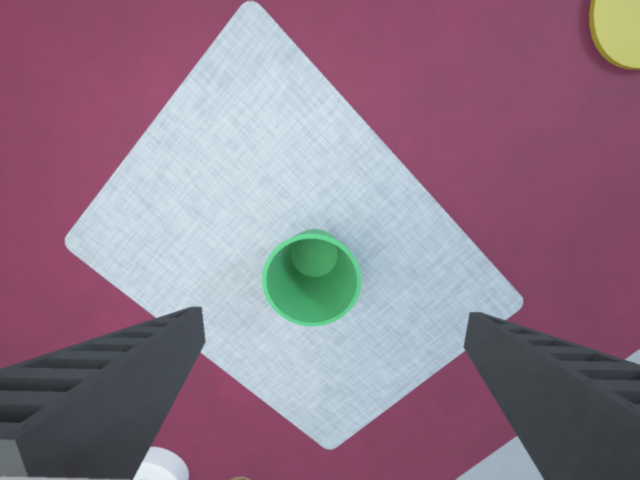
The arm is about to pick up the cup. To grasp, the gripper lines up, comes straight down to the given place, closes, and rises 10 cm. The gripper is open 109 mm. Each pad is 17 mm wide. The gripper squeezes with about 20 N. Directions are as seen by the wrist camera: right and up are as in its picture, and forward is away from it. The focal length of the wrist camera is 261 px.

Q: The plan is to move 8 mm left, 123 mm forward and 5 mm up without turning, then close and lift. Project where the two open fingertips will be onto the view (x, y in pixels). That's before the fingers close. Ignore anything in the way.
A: (256, 273) and (379, 275)

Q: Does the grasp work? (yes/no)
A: yes

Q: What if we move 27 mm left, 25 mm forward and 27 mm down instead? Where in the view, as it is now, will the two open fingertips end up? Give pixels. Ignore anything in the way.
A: (173, 361) and (386, 365)

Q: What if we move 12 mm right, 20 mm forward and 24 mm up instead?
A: (247, 263) and (468, 267)

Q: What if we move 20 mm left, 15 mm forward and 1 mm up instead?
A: (175, 312) and (406, 316)

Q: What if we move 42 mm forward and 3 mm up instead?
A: (236, 295) and (425, 299)

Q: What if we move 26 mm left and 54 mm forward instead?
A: (200, 296) and (375, 300)

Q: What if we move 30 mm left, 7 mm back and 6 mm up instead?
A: (119, 315) and (399, 320)

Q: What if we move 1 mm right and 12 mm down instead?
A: (207, 353) and (469, 358)

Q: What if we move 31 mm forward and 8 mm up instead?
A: (229, 291) and (433, 295)
